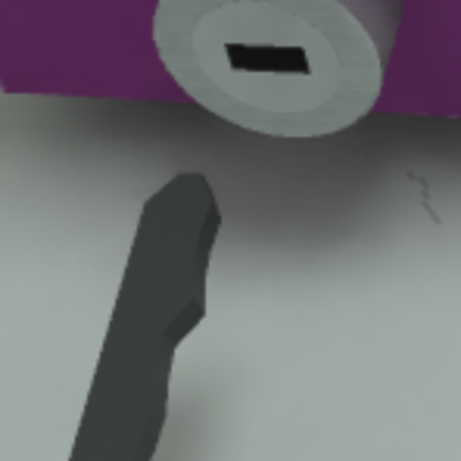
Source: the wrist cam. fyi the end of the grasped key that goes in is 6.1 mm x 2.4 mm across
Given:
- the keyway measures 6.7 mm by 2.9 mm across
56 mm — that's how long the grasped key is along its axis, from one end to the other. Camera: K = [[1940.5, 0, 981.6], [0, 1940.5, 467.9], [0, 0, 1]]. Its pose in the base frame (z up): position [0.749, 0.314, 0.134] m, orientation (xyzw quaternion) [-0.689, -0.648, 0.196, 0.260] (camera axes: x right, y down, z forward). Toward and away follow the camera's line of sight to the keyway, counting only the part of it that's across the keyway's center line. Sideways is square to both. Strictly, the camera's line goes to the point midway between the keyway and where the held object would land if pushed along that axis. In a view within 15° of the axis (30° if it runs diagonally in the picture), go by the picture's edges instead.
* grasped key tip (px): (196, 182)
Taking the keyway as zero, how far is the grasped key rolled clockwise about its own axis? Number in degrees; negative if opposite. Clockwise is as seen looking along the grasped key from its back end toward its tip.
-5
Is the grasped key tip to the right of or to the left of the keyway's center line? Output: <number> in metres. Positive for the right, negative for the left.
-0.0020
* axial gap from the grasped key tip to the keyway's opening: 0.0144 m
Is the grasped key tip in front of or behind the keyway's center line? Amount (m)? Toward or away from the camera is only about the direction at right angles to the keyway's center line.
0.0019 m behind
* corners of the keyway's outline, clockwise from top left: (223, 42), (304, 47), (311, 73), (232, 69)
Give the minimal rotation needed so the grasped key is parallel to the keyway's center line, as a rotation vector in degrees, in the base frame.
[-1, -6, 0]
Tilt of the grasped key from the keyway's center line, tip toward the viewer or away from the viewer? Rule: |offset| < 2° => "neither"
toward
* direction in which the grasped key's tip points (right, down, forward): [0.01, -0.85, 0.52]
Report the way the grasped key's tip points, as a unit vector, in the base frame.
[-0.99, 0.08, 0.11]
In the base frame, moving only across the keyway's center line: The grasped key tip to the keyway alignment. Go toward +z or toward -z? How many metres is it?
0.0008 m +z
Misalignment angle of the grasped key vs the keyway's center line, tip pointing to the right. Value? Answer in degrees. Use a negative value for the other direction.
-3
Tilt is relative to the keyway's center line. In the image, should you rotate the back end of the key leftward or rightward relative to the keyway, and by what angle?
Leftward, 3°
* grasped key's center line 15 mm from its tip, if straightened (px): (146, 320)
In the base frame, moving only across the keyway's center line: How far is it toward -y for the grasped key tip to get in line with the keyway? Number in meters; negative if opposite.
-0.0026
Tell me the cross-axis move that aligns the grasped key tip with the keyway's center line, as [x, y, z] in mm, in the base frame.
[0.2, 2.6, 0.8]
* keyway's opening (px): (267, 58)
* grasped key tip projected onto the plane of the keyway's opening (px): (238, 64)
